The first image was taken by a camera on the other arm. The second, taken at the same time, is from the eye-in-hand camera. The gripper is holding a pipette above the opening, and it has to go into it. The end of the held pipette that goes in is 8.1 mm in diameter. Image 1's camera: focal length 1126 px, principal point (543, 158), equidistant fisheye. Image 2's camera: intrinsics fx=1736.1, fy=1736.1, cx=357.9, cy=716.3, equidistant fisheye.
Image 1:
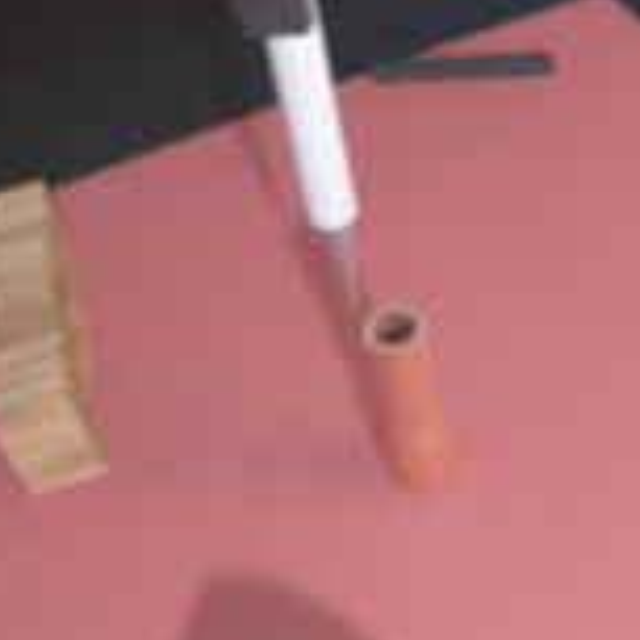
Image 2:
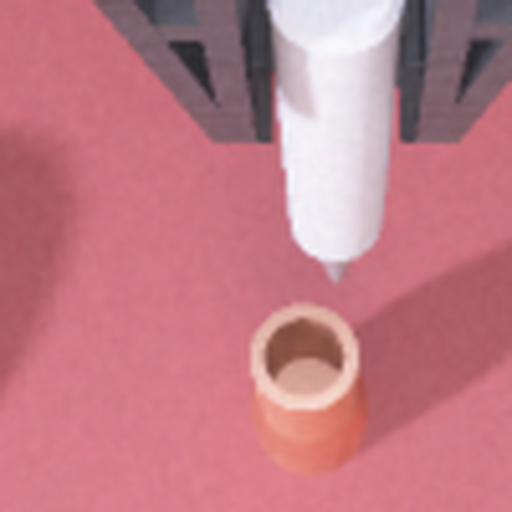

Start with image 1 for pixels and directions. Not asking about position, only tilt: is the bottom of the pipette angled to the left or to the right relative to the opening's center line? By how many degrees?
0 degrees
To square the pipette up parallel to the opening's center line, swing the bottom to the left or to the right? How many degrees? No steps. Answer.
0 degrees
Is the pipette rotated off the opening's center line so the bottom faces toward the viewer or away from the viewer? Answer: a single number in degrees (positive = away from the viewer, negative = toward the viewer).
0
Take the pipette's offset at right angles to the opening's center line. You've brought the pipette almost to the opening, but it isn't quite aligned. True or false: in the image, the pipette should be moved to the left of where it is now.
False
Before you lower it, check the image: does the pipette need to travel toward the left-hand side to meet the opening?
No
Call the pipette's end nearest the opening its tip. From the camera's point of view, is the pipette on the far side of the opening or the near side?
The far side
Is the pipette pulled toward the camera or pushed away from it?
pushed
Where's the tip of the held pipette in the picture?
(354, 307)
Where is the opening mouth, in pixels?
(393, 328)
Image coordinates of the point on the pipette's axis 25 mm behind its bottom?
(337, 237)
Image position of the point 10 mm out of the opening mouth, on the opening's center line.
(387, 302)
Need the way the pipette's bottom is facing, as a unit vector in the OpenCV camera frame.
[0.04, 0.76, 0.65]
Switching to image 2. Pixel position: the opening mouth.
(304, 357)
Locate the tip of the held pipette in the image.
(336, 277)
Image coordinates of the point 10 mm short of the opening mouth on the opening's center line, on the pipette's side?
(302, 344)
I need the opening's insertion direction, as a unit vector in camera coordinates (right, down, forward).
[-0.01, -0.03, 1.00]
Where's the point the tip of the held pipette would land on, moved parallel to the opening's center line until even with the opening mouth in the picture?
(336, 279)
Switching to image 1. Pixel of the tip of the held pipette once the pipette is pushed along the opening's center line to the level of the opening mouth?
(354, 311)
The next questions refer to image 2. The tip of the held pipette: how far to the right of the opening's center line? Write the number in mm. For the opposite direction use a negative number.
4.6
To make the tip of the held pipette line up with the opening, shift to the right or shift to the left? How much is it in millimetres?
left, 4.6 mm
